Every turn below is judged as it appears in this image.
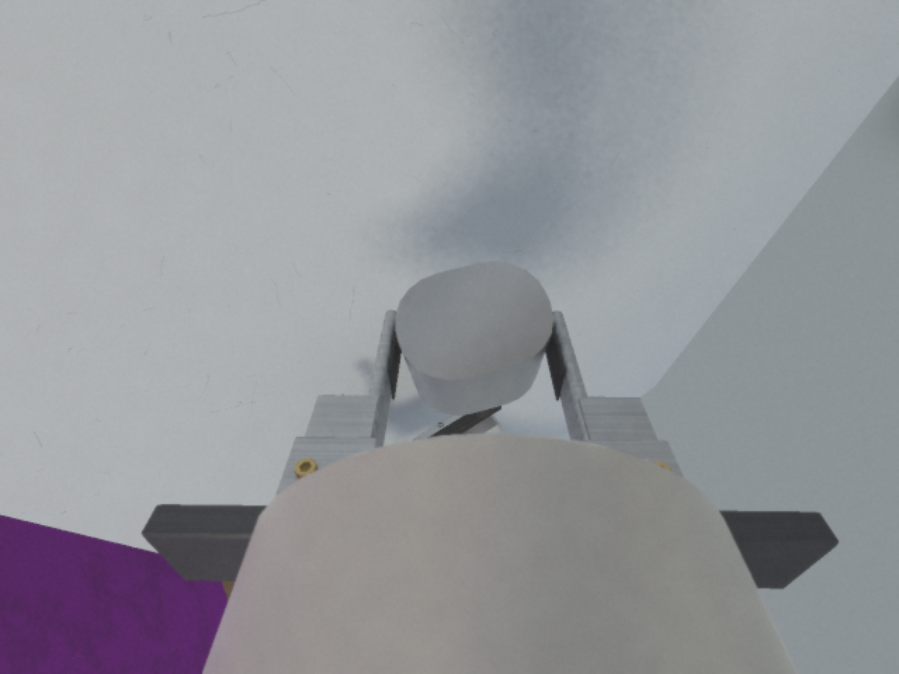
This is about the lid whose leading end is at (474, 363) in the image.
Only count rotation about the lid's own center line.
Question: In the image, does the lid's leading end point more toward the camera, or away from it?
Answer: away
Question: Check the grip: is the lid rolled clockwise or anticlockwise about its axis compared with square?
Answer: anticlockwise
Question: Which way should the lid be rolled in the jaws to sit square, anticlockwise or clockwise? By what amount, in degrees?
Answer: clockwise, 15.1°
